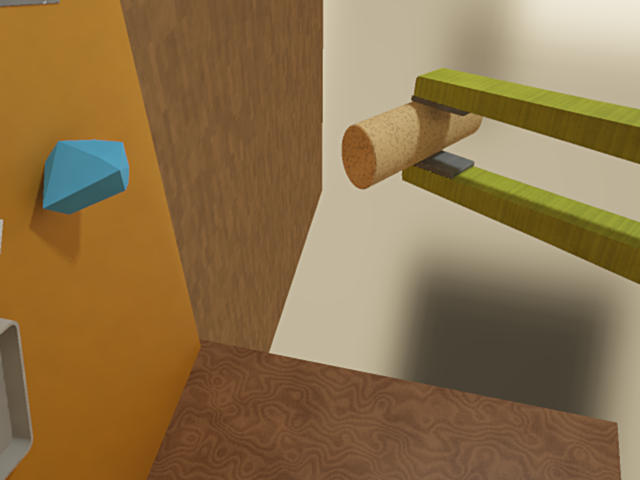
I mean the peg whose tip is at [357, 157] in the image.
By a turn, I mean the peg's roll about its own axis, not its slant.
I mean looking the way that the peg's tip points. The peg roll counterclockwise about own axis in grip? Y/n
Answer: no
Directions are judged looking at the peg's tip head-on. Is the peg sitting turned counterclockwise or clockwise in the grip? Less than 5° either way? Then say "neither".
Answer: counterclockwise
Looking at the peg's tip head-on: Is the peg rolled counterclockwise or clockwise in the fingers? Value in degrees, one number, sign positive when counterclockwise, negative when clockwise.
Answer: 14
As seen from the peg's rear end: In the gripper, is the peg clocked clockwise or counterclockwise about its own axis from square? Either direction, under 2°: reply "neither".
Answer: clockwise
